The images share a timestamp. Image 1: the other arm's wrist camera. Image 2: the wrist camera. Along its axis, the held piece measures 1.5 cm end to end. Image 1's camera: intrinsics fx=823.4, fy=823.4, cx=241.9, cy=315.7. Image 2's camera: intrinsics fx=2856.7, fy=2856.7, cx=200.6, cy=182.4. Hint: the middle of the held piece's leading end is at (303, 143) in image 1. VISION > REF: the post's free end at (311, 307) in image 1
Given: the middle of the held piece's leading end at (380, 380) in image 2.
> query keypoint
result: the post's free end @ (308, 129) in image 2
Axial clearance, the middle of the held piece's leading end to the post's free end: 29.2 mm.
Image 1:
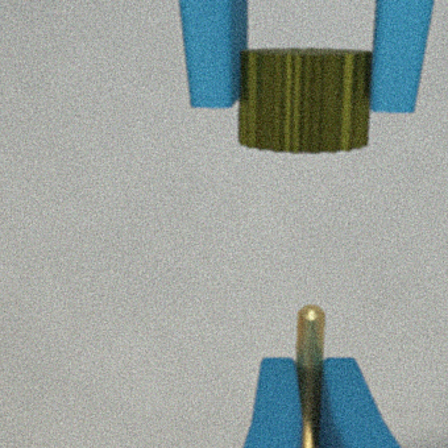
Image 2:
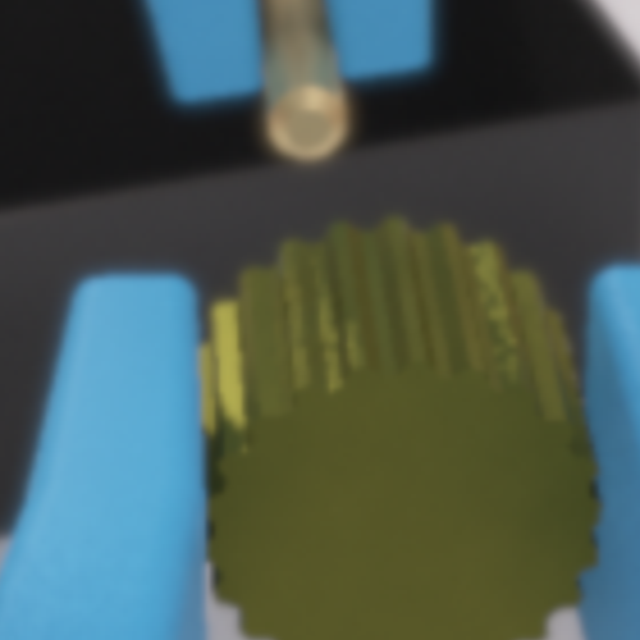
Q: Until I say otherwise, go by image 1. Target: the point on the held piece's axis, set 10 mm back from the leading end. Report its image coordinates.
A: (304, 82)
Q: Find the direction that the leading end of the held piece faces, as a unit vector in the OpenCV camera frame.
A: [0.00, 0.94, 0.35]
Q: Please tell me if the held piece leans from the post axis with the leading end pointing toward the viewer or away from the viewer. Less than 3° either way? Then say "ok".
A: Toward
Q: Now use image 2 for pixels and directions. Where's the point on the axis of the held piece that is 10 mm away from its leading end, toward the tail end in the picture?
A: (395, 479)
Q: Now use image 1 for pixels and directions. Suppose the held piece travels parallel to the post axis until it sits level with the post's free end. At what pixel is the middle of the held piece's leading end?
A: (298, 300)
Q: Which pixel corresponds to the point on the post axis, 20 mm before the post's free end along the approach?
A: (315, 201)
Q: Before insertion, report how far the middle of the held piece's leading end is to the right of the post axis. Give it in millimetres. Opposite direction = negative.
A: -2.5
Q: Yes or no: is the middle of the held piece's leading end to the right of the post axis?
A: No
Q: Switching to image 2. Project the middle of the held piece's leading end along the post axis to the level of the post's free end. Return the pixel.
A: (347, 169)
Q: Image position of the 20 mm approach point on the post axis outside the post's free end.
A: (326, 263)
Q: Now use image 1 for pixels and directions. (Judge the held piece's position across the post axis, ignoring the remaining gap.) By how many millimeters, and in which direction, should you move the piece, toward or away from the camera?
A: 3.1 mm toward the camera
